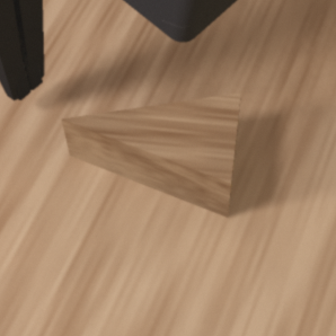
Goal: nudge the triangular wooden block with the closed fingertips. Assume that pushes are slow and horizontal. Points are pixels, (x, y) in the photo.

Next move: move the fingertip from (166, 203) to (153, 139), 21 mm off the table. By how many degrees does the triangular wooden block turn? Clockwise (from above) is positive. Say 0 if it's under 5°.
16
